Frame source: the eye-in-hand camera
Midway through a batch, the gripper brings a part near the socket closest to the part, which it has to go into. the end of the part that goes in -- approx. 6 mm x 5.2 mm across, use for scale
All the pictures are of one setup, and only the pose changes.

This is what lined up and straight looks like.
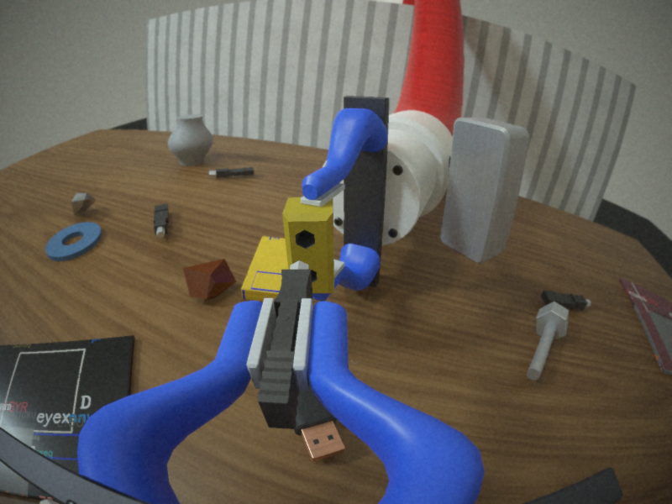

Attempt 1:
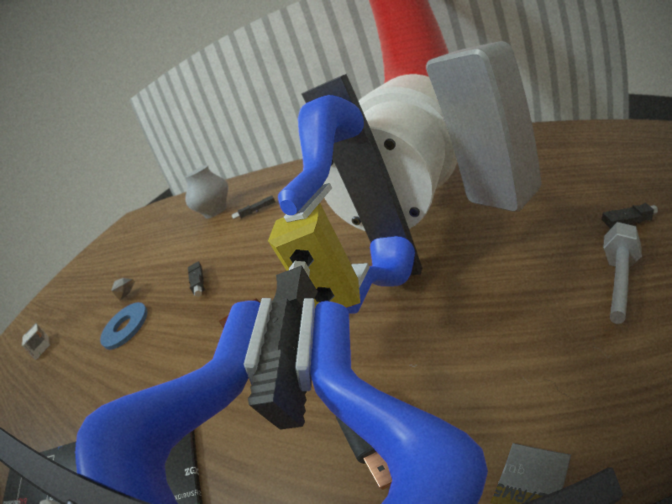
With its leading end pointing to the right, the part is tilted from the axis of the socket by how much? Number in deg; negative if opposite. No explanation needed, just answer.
-0.1
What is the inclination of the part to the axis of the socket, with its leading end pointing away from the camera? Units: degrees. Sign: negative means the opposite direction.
-0.4
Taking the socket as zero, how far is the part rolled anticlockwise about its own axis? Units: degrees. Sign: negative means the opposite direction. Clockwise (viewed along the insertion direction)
0.0
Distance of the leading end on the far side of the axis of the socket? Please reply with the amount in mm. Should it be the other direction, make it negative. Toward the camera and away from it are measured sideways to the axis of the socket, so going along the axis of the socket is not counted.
+0.3
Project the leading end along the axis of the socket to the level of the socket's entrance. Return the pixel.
x=301, y=259
